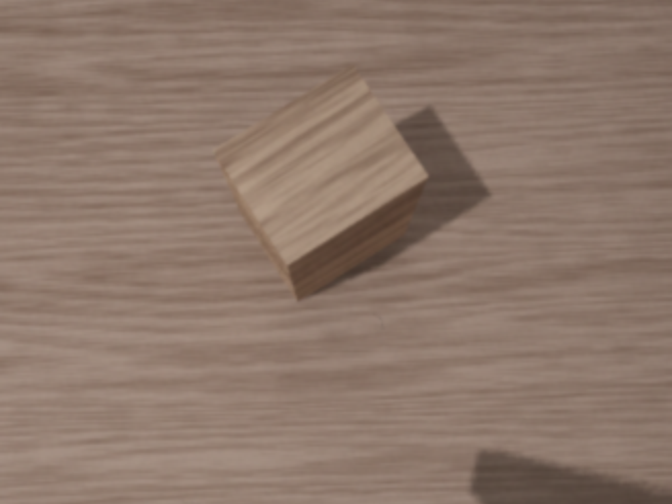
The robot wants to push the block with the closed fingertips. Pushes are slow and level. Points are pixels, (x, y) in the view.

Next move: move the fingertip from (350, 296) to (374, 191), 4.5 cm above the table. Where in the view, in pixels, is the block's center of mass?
(321, 198)

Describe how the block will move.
It slides, and turns counterclockwise by about 25° (seen from above).
